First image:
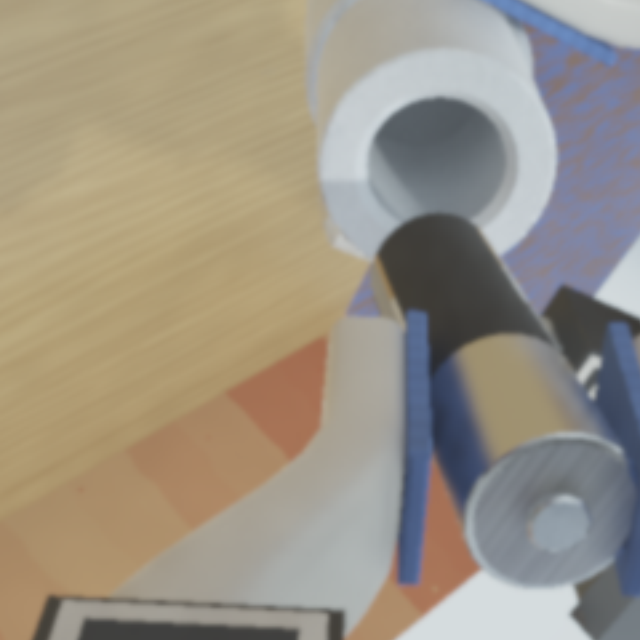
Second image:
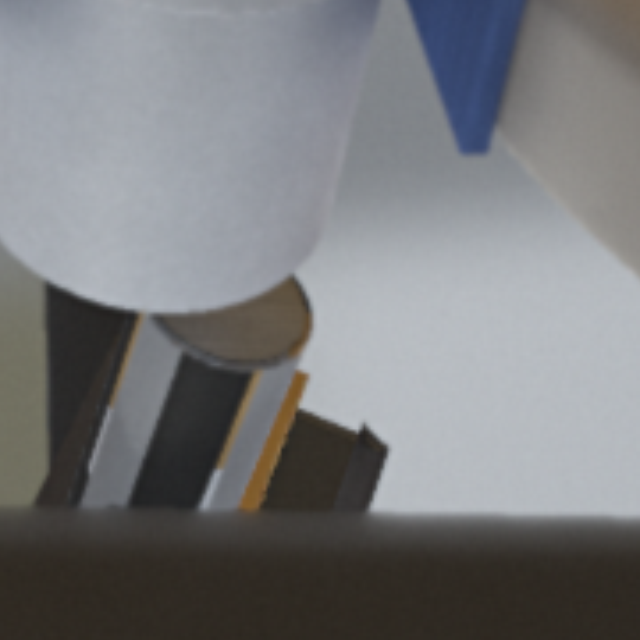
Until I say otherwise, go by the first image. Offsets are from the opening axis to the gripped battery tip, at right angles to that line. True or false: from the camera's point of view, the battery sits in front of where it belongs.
False
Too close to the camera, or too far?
Too far.
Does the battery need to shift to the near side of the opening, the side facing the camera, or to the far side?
near
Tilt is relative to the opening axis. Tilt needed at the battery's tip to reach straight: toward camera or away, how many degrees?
Toward, 4.4°
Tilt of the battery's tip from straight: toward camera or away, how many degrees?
Away, 4.4°
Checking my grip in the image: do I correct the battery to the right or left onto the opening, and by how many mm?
Right, 3 mm
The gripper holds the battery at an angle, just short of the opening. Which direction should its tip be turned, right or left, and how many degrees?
Right, 7.1 degrees
